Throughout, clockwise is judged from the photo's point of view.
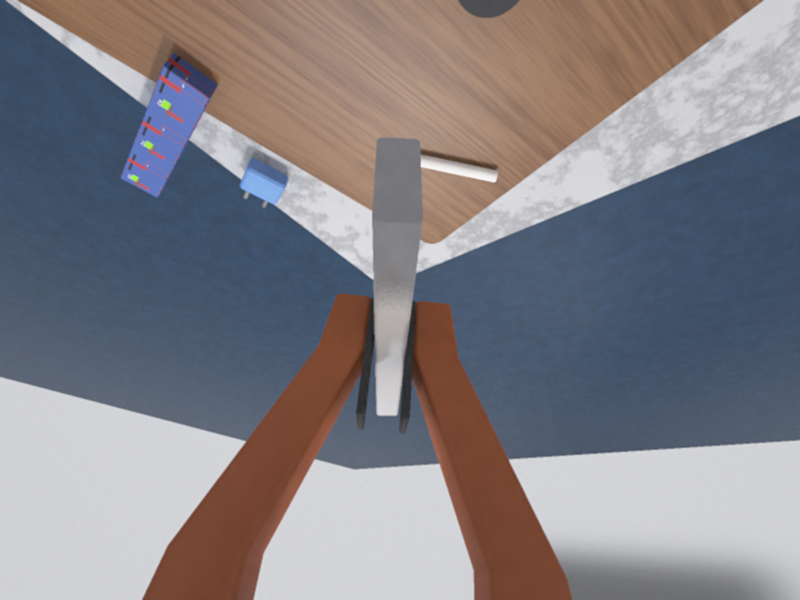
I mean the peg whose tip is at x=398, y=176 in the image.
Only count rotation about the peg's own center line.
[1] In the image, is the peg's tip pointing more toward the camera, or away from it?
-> toward
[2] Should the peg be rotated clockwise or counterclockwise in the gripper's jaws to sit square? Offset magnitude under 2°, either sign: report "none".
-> clockwise
